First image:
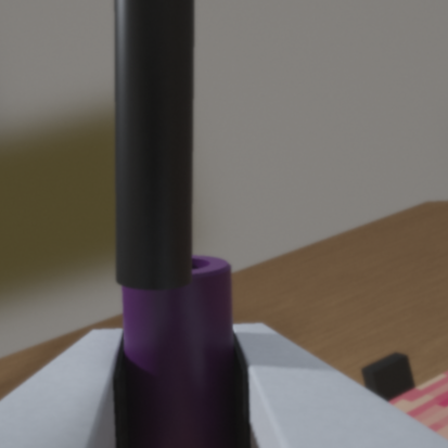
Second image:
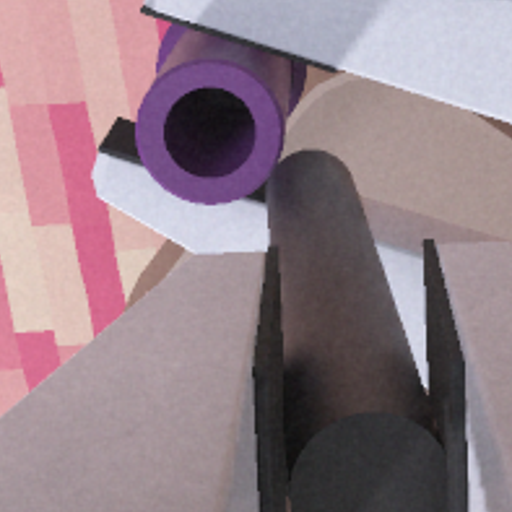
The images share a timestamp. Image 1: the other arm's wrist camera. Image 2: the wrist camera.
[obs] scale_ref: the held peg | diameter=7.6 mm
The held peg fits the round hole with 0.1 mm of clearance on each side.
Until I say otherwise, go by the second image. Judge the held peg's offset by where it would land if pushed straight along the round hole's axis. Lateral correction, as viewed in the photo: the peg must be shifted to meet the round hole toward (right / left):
Left
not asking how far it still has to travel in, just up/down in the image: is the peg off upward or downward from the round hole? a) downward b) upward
a
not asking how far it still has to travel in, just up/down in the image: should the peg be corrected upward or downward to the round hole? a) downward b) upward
b
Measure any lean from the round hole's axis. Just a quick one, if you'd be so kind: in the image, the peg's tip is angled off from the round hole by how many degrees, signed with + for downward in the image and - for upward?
+2°
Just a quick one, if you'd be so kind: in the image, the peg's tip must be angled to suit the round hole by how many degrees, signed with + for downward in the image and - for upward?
-2°
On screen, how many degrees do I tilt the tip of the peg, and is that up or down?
2°, up
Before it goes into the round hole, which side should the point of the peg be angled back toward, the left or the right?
It should be angled back toward the right.
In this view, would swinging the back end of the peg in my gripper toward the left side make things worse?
No
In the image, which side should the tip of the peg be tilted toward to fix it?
Right
